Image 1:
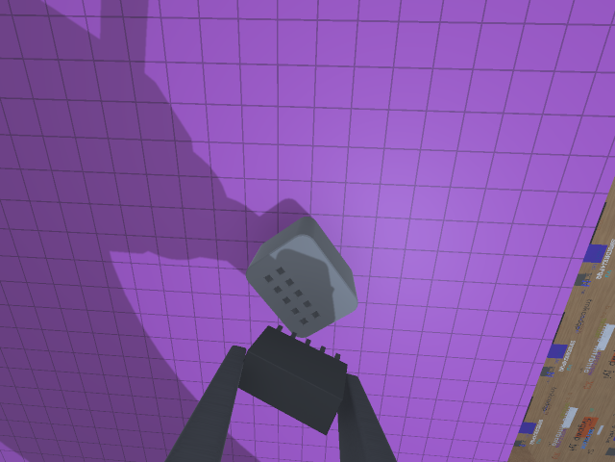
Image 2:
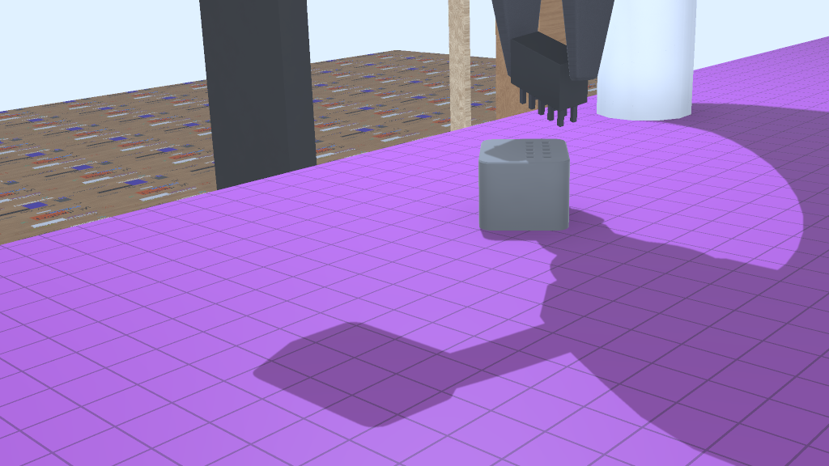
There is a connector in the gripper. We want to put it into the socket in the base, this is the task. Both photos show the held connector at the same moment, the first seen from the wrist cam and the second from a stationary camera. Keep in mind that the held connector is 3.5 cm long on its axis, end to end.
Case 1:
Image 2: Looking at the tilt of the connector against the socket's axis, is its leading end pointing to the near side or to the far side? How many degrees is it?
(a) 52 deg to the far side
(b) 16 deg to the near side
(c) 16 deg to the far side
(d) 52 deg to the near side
c
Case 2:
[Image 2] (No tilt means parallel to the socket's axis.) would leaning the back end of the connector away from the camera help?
yes
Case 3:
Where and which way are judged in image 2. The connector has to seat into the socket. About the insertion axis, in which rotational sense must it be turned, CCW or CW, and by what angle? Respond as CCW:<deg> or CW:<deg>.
CW:35
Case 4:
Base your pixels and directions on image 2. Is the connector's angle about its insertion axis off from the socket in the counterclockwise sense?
Yes.
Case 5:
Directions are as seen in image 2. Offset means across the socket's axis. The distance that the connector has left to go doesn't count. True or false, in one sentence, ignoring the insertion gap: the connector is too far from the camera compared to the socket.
True, it is too far from the camera.
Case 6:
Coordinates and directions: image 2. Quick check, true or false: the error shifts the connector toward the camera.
False
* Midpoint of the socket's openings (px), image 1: (292, 297)
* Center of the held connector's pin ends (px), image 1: (305, 348)
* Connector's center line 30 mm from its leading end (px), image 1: (289, 385)
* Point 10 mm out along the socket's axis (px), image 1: (290, 308)
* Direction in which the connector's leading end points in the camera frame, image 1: [0.21, -0.09, 0.97]
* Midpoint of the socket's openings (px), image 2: (537, 149)
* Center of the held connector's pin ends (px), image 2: (547, 111)
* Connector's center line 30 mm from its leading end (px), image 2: (548, 56)
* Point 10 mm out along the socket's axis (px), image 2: (538, 129)
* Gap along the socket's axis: 14.7 mm
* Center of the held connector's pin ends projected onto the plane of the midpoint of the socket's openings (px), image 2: (547, 140)
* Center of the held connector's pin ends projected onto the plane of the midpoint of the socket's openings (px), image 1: (307, 329)
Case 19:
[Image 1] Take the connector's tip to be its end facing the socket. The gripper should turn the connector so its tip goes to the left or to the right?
So the tip goes to the left.
